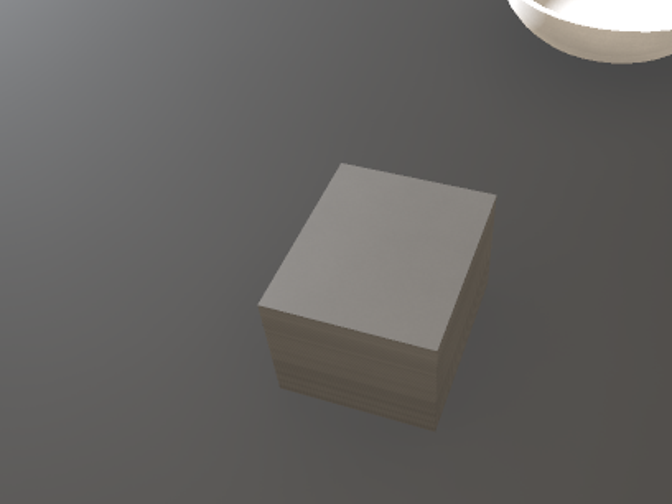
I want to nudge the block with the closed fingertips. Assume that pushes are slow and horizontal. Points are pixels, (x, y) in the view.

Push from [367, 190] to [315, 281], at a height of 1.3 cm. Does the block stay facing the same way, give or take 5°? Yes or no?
No
